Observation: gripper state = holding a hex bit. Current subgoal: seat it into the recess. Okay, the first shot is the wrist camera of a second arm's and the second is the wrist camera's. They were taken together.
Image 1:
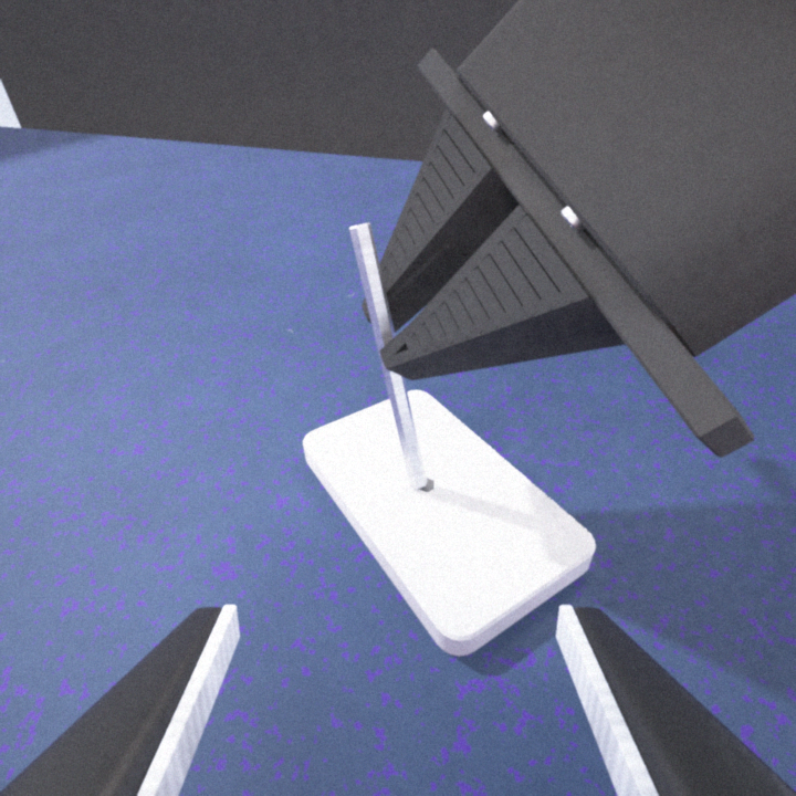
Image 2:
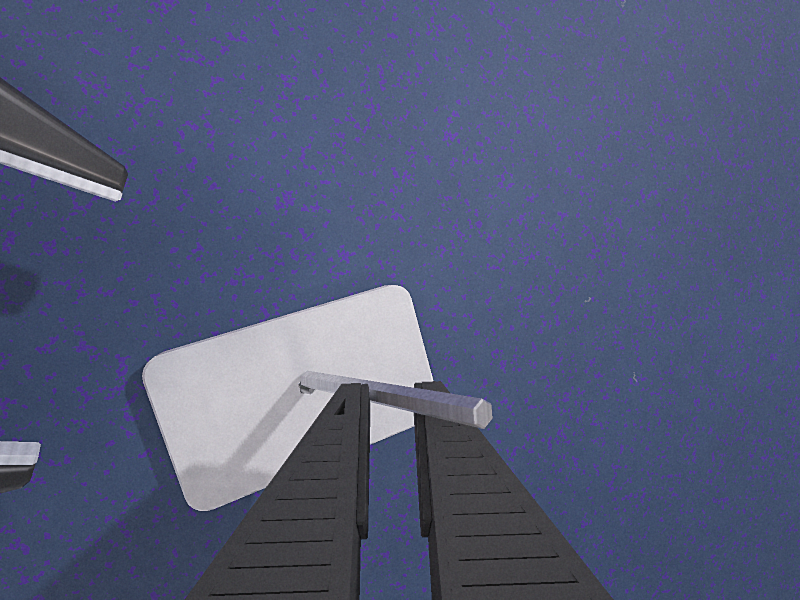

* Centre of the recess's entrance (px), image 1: [426, 484]
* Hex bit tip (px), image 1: [418, 484]
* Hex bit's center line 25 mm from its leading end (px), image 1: [399, 400]
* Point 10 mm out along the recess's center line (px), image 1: [426, 457]
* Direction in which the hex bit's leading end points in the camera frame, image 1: [0.21, 0.91, 0.35]
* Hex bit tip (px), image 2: [307, 379]
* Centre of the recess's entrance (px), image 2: [308, 385]
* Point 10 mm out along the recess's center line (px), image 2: [312, 394]
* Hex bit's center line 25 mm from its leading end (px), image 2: [350, 387]
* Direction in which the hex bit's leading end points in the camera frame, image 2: [-0.60, 0.07, 0.80]
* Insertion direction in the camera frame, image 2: [-0.31, -0.04, 0.95]
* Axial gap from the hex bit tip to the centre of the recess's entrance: 1 mm
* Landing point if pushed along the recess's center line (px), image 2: [307, 378]
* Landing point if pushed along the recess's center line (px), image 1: [418, 486]
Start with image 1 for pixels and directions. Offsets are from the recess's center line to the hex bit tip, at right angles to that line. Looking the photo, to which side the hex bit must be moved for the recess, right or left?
Right
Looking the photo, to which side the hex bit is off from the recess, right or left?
Left
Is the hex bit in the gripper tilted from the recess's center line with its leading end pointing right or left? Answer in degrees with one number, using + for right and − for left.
11.6
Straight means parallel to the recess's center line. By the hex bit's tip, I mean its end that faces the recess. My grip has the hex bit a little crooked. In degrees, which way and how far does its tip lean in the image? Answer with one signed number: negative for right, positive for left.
-11.6°
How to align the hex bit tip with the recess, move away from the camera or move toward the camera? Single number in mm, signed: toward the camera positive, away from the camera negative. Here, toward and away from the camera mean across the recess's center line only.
-1
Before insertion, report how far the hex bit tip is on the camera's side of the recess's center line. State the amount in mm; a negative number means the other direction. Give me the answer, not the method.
1
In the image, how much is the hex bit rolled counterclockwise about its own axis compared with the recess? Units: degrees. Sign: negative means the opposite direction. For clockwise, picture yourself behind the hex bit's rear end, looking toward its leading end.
-14.1
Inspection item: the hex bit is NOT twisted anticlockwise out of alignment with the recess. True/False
True
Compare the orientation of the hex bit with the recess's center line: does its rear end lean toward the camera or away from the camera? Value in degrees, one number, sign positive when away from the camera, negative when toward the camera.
16.0
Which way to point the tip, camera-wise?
Away from the camera.
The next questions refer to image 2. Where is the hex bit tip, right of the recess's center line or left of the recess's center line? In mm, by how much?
0 mm
